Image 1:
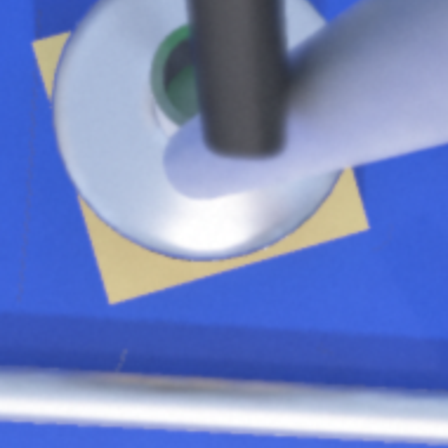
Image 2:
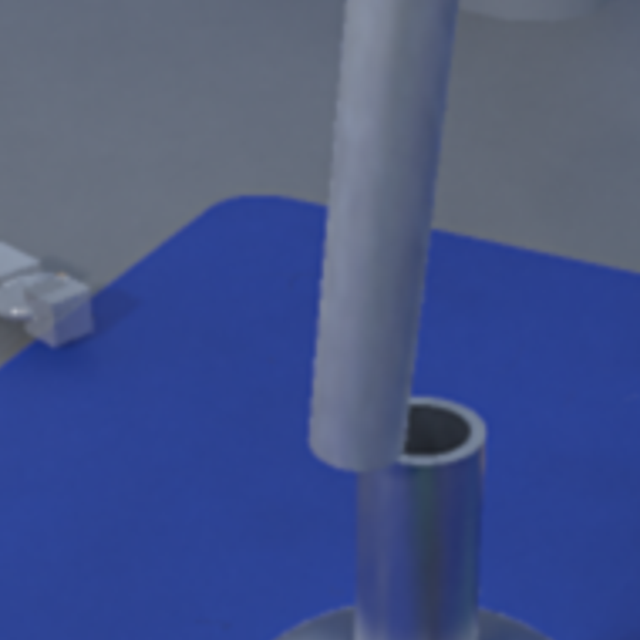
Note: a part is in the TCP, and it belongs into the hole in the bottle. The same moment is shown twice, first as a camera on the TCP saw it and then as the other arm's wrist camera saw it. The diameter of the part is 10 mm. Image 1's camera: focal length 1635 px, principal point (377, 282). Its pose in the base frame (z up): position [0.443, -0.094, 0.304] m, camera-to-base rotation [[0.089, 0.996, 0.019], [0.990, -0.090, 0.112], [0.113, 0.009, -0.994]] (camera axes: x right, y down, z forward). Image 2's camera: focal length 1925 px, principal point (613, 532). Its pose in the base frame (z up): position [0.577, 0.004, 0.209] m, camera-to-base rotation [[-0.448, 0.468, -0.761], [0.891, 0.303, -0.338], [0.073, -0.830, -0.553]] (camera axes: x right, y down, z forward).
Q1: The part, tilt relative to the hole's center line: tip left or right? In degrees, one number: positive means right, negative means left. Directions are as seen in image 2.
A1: -4.9
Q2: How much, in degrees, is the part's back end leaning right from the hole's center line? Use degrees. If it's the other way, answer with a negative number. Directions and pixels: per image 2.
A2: 4.9
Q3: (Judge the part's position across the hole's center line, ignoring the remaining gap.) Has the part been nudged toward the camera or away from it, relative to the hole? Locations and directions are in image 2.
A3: Toward it
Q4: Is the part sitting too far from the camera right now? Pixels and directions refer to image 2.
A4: No
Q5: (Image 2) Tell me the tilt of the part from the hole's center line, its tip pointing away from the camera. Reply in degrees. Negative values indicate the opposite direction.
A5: 4.3
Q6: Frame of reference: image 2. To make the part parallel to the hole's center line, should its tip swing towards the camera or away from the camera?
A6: Towards
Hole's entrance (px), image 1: (207, 77)
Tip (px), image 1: (203, 161)
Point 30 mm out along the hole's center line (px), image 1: (210, 44)
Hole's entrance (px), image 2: (420, 430)
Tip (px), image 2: (356, 442)
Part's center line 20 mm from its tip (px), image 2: (373, 279)
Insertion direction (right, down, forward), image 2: [-0.07, 0.83, 0.55]
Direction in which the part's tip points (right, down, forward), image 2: [-0.16, 0.78, 0.60]
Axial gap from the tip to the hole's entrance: 3.2 mm
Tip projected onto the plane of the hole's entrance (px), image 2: (356, 468)
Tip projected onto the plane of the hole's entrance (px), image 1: (203, 162)
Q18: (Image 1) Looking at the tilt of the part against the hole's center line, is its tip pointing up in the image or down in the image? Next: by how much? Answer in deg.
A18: 0.5 degrees up
